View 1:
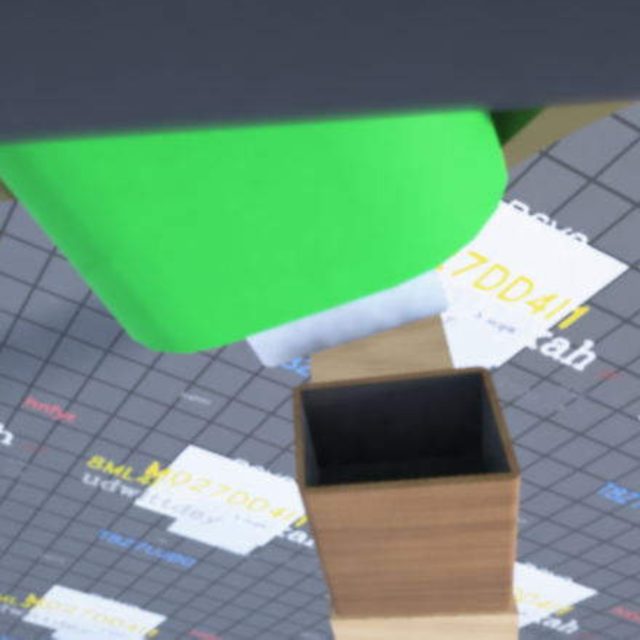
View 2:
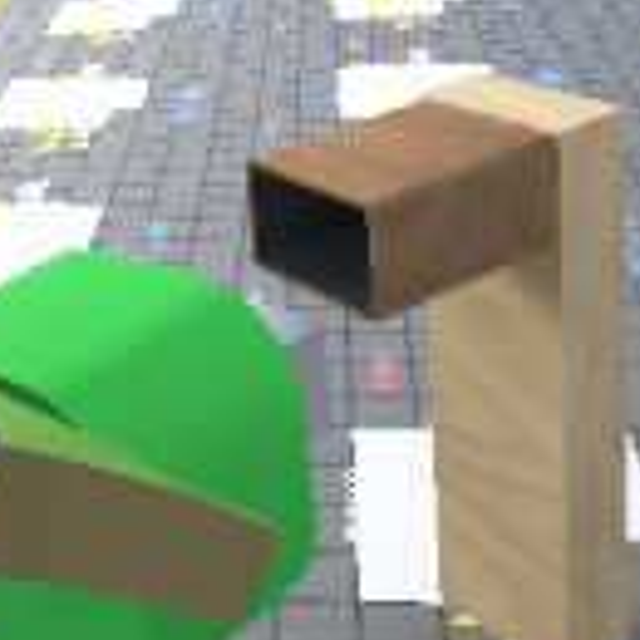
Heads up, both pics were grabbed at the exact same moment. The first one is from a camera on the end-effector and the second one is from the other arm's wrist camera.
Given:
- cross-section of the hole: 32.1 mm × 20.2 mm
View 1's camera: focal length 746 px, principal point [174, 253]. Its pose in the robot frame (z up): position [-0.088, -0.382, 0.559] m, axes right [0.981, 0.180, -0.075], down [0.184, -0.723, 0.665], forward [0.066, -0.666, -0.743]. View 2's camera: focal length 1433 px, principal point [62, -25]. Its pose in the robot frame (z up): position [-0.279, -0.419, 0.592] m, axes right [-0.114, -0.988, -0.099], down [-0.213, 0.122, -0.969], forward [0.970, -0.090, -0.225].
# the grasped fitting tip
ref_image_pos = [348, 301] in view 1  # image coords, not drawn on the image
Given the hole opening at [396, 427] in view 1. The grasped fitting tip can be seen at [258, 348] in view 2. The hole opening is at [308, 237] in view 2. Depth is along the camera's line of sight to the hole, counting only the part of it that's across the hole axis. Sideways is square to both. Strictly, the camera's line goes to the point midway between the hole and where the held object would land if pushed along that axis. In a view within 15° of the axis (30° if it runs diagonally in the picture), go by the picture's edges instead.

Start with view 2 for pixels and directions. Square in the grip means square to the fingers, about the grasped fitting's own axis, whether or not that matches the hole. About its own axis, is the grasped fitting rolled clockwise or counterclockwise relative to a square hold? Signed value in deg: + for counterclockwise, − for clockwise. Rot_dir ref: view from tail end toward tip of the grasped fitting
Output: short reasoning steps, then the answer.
Across its tip, its midline runs from [252, 301] to [264, 395]
Square in the fingers, that would run from [252, 301] to [264, 395]
So it's rolled about 0°
Answer: 0
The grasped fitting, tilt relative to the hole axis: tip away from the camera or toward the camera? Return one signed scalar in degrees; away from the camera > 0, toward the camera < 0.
11
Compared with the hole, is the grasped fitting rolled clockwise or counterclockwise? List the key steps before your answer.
Across its tip, its midline runs from [252, 301] to [264, 395]
Matched to the hole, that would run from [254, 301] to [262, 394]
So it's rolled about 2° counterclockwise
Answer: counterclockwise
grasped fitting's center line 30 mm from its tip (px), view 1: [277, 171]
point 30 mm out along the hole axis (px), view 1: [381, 307]
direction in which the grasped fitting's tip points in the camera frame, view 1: [0.48, 0.68, 0.55]
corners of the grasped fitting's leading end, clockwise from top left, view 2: [188, 285], [322, 319], [333, 416], [200, 375]
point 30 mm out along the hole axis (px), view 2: [178, 288]
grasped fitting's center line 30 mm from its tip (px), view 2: [149, 425]
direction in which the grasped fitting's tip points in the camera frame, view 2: [0.69, -0.24, 0.68]
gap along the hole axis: 17.2 mm
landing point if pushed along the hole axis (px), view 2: [330, 317]
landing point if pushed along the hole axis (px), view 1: [358, 365]
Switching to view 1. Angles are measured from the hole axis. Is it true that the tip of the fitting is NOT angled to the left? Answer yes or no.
yes
